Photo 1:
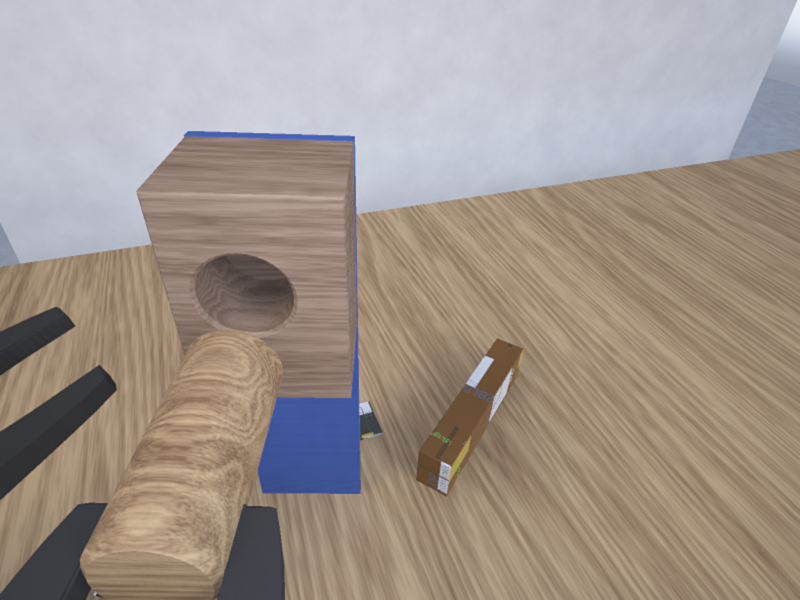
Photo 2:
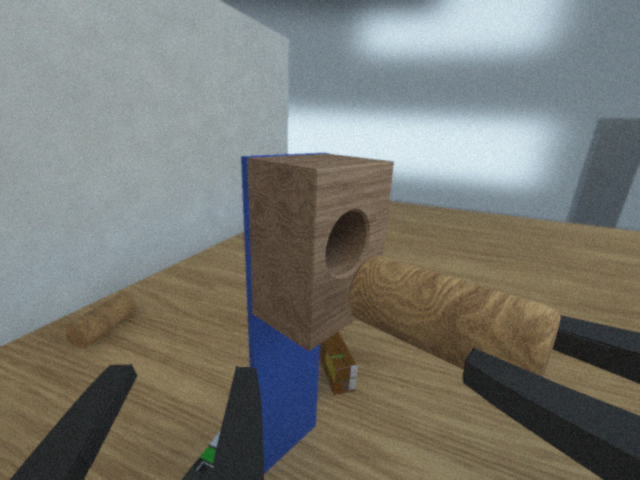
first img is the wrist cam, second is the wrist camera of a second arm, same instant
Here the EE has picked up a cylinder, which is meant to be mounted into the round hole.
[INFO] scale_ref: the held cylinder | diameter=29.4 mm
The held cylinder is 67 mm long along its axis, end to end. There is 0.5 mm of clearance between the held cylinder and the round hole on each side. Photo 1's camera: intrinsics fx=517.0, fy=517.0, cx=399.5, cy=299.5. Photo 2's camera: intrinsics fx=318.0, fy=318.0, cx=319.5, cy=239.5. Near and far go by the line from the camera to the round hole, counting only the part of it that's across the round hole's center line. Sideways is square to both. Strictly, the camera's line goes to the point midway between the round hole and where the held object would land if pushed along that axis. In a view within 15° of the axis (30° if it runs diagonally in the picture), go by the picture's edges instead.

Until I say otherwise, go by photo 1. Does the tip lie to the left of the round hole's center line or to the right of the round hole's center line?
right

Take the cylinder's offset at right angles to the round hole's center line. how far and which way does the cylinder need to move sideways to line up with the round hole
4.3 mm left
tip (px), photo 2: (366, 286)

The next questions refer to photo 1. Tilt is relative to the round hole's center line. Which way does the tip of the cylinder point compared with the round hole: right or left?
Right

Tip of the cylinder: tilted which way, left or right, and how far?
1.8° to the right

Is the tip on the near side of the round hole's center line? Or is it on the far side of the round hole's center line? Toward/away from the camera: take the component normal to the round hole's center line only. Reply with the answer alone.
far side

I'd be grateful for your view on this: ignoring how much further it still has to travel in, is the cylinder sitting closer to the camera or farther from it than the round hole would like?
farther
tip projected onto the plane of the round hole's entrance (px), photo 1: (245, 336)
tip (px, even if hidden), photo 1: (236, 363)
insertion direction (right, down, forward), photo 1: [-0.01, -0.61, 0.79]
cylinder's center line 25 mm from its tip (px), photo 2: (419, 306)
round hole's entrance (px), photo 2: (349, 244)
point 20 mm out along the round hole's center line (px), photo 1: (228, 341)
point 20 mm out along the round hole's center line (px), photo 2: (387, 257)
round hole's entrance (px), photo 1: (244, 298)
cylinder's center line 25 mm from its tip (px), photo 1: (212, 424)

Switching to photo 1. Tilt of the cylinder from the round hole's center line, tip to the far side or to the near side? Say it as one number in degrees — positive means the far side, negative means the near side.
1.9

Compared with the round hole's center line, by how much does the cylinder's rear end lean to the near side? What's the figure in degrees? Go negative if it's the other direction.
1.9
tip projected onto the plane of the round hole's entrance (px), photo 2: (344, 277)

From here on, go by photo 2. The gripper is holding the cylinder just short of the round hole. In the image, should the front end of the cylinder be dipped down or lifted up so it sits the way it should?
up
